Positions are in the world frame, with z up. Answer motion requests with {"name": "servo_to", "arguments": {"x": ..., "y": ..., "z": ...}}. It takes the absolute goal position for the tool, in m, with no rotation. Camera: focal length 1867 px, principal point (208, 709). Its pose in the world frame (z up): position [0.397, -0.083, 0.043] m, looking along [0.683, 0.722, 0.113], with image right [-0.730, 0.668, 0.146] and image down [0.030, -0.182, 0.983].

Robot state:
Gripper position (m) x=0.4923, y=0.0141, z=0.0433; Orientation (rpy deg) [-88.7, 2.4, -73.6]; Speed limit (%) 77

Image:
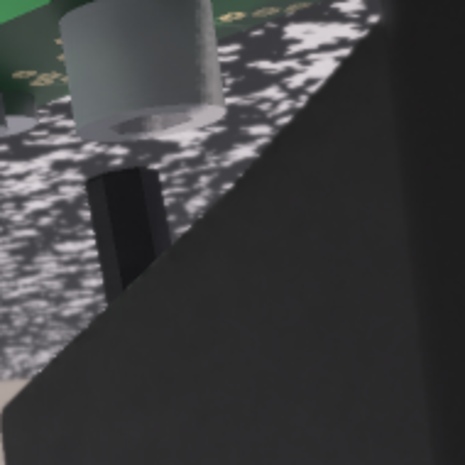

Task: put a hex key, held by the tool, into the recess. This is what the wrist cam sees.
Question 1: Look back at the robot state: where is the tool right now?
x=0.4923, y=0.0141, z=0.0433
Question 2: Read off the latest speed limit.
77%
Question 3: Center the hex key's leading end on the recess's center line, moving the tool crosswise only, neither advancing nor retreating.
{"name": "servo_to", "arguments": {"x": 0.4888, "y": 0.0140, "z": 0.0433}}
